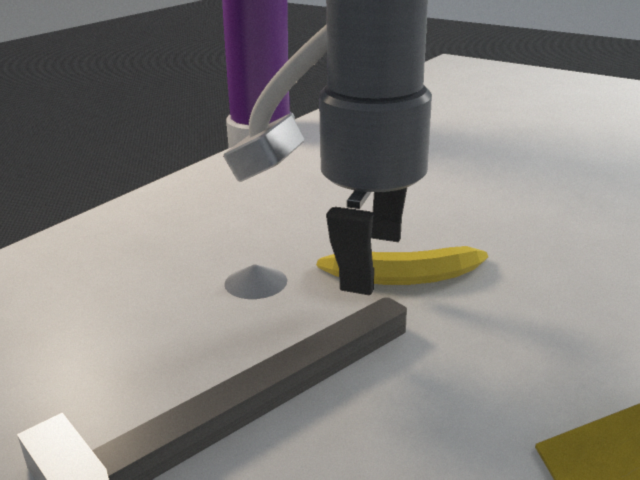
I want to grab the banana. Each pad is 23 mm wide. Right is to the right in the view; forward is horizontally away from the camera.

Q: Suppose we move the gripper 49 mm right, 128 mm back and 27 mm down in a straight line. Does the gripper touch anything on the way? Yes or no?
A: No
